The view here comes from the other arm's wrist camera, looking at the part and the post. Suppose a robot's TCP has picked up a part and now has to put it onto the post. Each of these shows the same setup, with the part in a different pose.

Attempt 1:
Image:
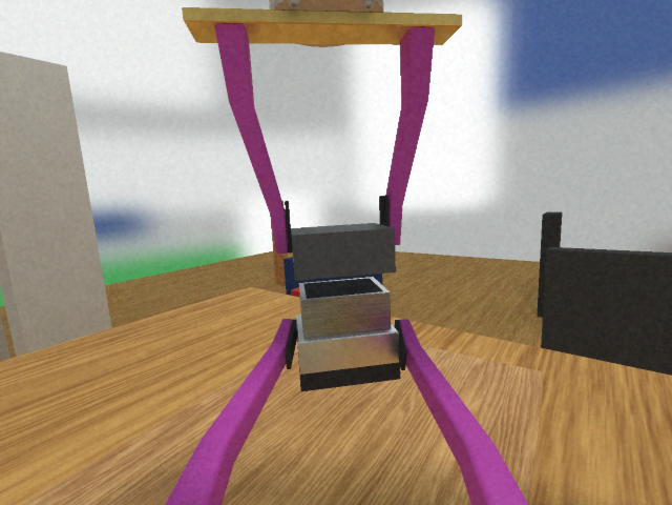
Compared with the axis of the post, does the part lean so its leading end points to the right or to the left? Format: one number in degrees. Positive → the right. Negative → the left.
0

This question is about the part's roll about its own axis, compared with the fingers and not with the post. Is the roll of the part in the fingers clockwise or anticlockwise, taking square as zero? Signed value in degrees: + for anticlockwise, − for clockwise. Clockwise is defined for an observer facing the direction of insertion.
0

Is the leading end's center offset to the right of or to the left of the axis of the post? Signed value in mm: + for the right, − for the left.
0.0
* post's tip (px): [341, 287]
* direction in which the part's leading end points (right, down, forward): [0.05, 0.99, 0.16]

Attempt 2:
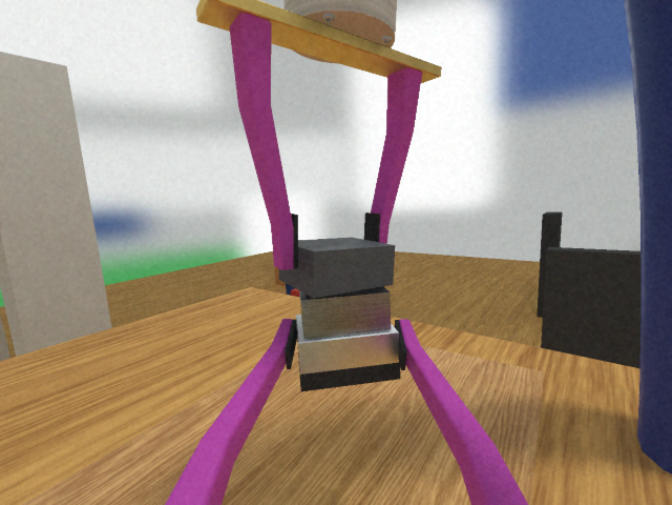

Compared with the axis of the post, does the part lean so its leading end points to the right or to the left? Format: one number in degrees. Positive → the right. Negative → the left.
-4

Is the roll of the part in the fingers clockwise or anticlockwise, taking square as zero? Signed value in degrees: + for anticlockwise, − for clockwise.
0

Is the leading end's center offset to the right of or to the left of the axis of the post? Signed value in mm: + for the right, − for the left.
-3.2
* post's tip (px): [341, 287]
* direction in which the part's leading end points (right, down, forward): [-0.03, 0.99, 0.16]

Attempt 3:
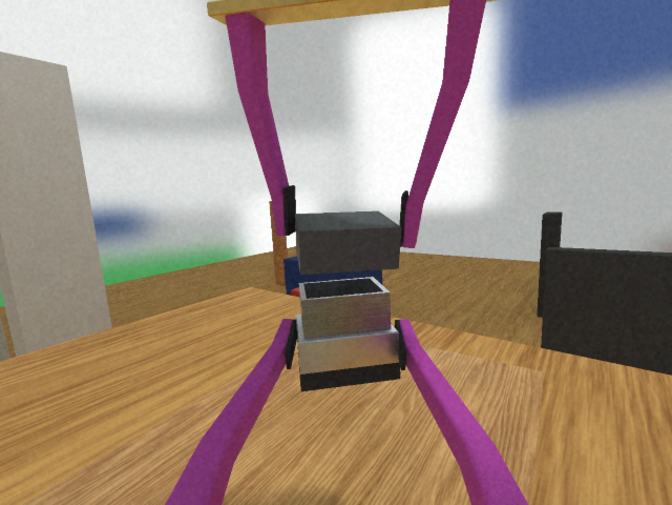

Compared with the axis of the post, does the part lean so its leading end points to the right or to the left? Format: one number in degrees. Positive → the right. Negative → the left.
-3

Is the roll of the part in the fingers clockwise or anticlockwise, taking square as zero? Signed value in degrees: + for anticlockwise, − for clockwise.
27

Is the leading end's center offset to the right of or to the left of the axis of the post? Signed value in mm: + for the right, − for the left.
2.1
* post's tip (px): [341, 287]
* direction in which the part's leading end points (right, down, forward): [0.00, 0.95, 0.32]
